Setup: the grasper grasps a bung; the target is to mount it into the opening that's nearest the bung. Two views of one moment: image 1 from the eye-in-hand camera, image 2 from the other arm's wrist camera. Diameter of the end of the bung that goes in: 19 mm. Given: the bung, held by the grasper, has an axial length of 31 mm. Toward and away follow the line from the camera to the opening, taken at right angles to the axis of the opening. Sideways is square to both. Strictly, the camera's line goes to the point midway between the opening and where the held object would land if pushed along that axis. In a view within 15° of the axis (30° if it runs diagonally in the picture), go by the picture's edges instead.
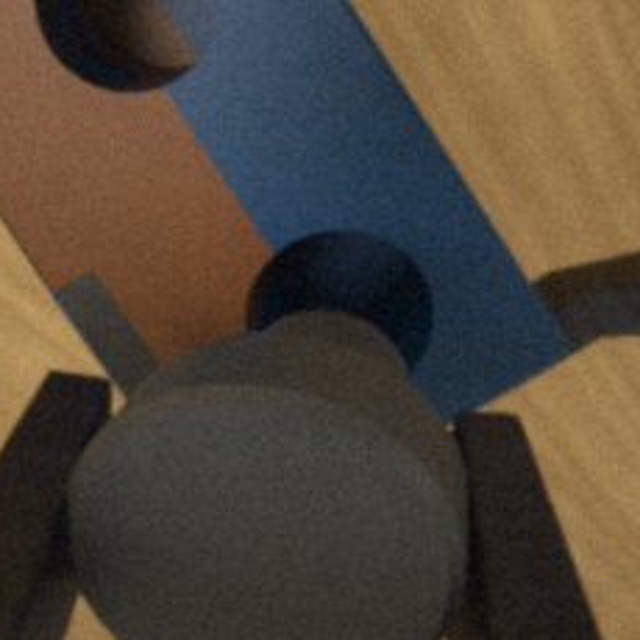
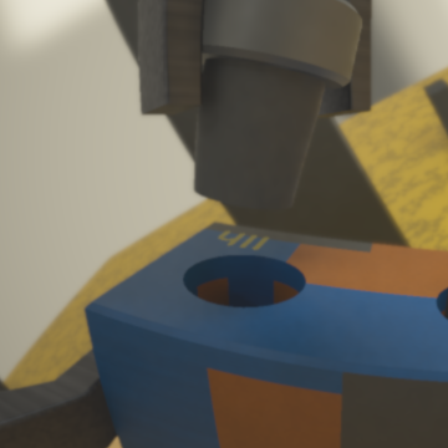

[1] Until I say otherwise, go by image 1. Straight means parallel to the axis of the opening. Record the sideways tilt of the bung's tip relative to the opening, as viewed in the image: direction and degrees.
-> Right, 8°
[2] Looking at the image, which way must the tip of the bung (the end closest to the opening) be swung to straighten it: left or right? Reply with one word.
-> left
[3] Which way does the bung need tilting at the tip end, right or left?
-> Left
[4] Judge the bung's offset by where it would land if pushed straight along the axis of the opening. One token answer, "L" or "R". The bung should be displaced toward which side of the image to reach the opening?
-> R
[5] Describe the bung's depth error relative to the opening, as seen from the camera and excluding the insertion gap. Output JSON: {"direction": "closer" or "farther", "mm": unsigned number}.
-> {"direction": "farther", "mm": 2.5}
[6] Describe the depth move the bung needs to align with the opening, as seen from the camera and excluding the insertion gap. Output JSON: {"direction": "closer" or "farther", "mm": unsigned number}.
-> {"direction": "closer", "mm": 2.5}
